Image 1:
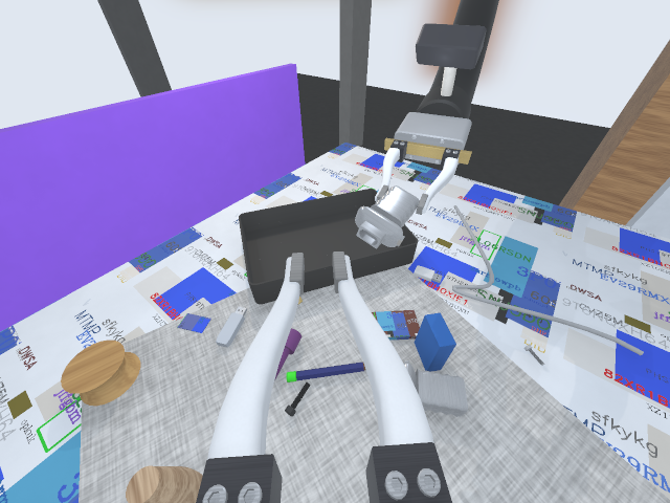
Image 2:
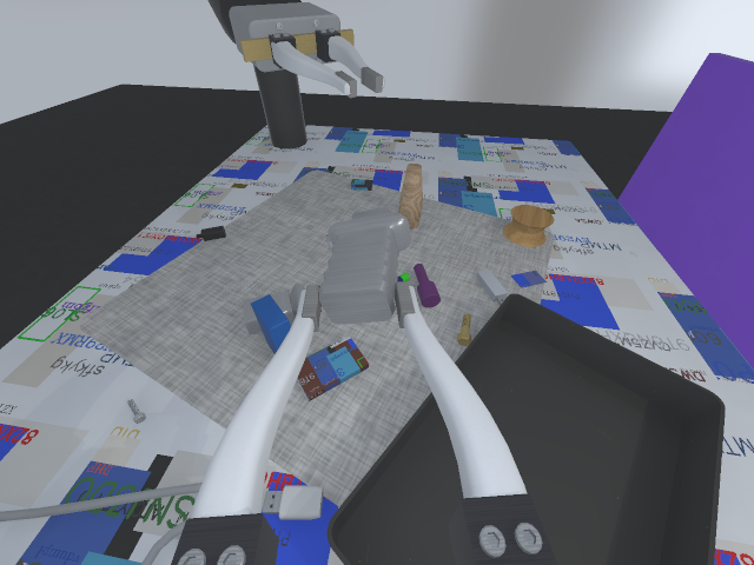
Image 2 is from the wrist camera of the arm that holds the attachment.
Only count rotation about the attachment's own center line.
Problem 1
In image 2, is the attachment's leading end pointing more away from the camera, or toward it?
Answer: away
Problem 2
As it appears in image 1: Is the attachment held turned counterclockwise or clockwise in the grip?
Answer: clockwise
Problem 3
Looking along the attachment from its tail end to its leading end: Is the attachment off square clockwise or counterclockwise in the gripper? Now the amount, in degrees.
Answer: 15° counterclockwise
